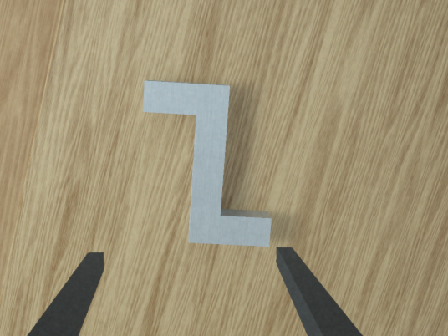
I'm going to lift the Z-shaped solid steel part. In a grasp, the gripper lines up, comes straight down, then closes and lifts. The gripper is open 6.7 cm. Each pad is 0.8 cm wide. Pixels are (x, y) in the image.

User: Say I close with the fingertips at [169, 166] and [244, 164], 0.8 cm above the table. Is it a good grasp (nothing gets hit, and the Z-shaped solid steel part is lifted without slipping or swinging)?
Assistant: Yes
